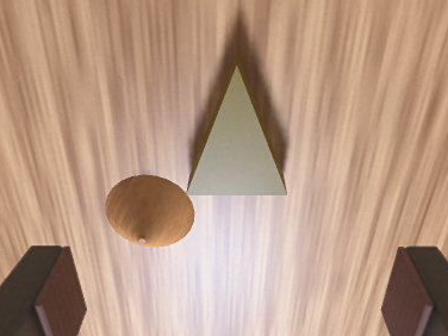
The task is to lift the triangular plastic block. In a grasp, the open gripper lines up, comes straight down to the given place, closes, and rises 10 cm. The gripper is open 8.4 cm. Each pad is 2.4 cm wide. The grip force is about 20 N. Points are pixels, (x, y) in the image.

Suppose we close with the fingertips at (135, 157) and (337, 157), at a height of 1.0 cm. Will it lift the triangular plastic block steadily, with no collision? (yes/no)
yes
